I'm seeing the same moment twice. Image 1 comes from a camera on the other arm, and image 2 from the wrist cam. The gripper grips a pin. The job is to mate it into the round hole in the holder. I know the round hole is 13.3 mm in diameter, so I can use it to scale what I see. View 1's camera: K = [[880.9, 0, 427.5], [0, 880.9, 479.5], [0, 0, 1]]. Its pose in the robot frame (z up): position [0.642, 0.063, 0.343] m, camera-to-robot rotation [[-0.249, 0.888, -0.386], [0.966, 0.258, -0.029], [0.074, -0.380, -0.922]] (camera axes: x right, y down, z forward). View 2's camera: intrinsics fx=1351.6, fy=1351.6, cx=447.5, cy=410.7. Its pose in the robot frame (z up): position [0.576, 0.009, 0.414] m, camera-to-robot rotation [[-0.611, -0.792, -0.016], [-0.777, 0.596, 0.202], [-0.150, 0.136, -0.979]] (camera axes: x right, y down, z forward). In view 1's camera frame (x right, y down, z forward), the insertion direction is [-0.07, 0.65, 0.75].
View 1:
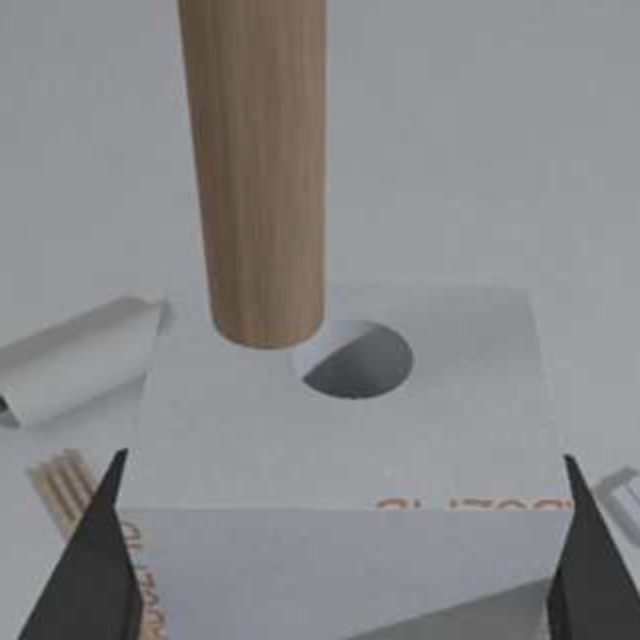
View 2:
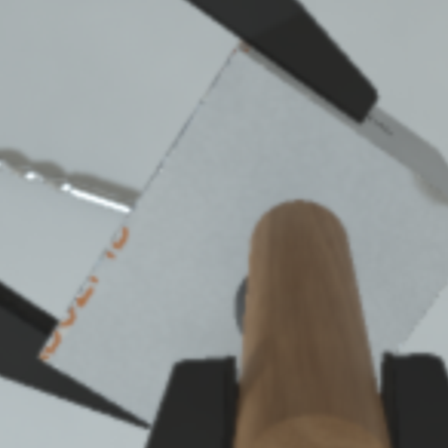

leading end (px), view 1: [268, 314]
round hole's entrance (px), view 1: [353, 357]
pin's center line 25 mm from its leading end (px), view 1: [255, 52]
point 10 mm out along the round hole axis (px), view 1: [354, 282]
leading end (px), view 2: [299, 248]
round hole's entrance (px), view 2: [290, 309]
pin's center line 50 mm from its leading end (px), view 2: [310, 411]
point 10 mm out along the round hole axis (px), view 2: [290, 332]
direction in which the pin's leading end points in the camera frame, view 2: [-0.12, -0.36, 0.93]
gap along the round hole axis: 9.1 mm
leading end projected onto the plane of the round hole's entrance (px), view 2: [299, 232]
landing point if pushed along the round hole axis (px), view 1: [273, 382]
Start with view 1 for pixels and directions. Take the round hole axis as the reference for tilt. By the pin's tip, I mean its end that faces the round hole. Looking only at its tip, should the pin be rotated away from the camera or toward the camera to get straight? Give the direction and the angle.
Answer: Away from the camera, 2°
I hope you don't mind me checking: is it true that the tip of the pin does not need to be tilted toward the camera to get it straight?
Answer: Yes
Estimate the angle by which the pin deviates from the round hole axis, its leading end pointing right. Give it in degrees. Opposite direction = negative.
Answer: -1
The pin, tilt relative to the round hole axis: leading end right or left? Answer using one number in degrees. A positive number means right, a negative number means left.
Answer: -1
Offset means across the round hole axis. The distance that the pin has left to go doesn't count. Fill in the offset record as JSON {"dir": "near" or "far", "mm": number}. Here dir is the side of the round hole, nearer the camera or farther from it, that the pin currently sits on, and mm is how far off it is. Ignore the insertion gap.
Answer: {"dir": "near", "mm": 3.8}
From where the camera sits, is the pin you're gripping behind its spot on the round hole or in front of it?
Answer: In front
